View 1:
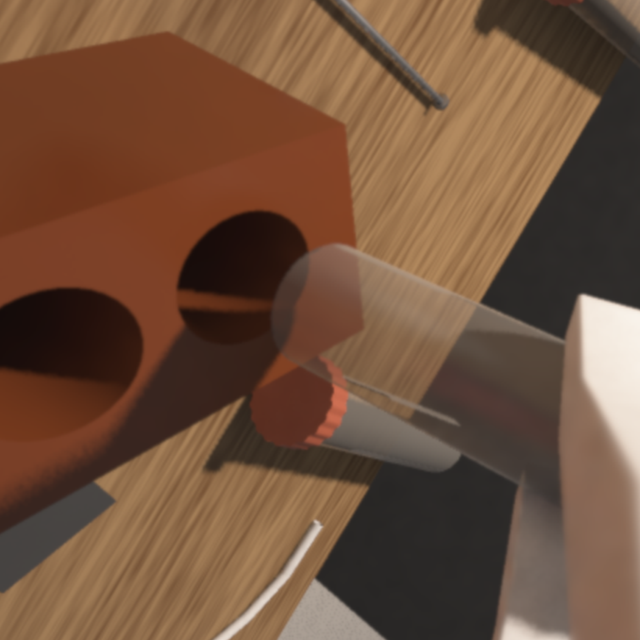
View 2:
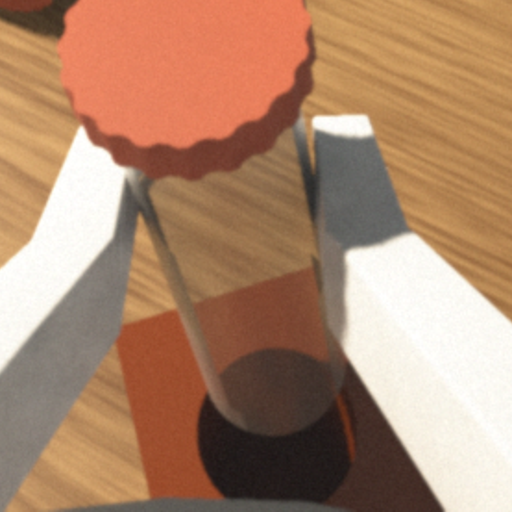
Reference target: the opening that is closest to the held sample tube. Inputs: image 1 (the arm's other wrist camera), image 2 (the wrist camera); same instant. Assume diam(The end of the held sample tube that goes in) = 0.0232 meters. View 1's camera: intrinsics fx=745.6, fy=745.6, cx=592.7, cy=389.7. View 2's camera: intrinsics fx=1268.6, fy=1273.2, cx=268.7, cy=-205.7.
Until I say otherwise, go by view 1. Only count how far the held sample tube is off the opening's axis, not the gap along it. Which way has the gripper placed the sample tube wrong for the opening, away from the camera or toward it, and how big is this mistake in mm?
Away from the camera, 4.9 mm.

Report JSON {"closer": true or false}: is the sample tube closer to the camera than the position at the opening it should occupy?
{"closer": false}

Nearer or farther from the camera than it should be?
farther

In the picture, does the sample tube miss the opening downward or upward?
It misses upward in the picture.

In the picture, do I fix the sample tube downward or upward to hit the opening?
Fix it downward in the picture.

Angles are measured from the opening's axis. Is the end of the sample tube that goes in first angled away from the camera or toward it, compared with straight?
away

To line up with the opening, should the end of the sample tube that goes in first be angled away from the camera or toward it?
toward

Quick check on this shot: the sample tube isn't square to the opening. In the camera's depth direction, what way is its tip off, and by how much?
Away from the camera, 2.5°

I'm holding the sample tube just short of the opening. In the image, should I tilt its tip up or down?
Up

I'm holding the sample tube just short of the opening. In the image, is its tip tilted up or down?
Down
